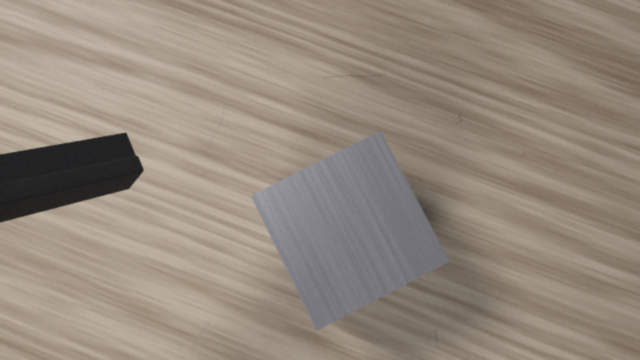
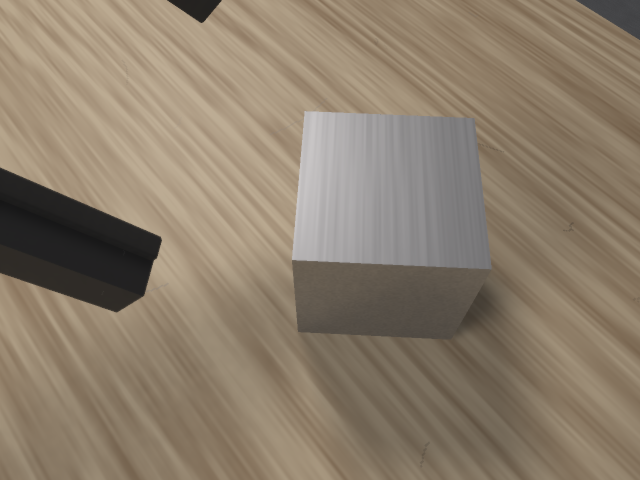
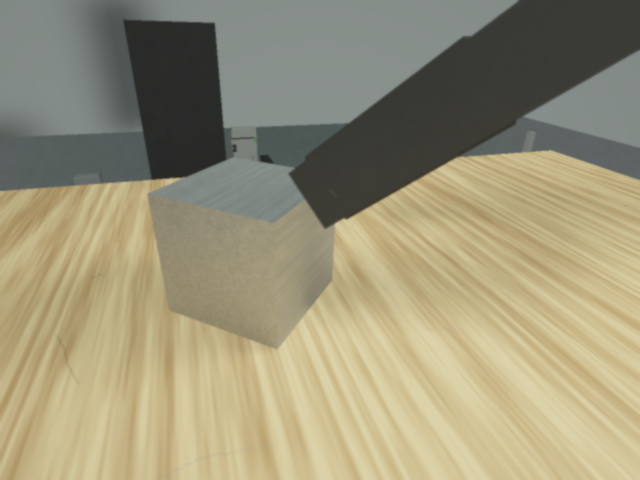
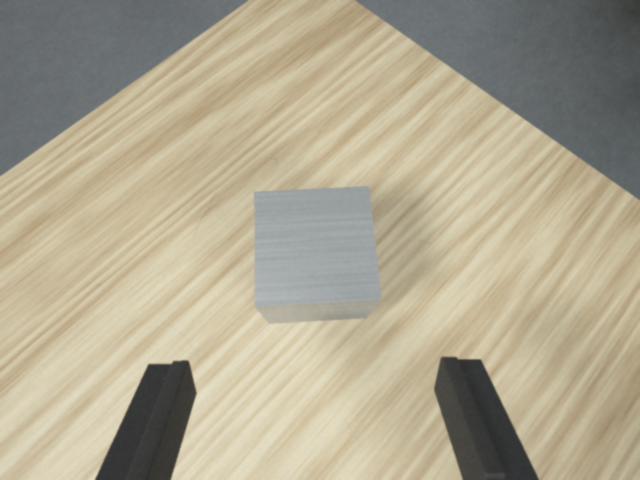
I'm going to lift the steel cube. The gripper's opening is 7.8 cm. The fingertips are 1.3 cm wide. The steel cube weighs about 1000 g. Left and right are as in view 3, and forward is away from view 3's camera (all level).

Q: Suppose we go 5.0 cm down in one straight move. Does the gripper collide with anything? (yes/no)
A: no
